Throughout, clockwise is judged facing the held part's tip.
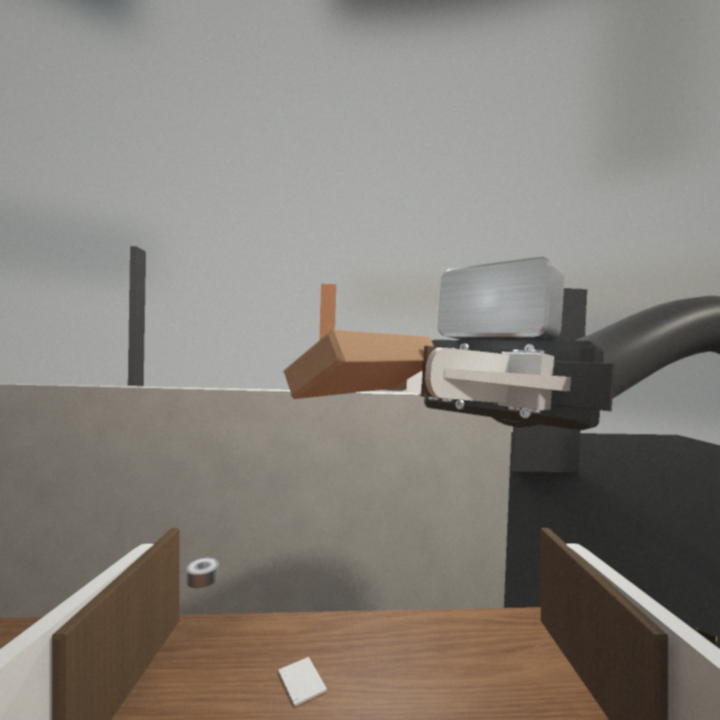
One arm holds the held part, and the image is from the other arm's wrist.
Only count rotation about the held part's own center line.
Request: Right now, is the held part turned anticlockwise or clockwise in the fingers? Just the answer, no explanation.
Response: anticlockwise
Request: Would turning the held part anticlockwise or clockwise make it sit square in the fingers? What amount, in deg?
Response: 30.3 deg clockwise
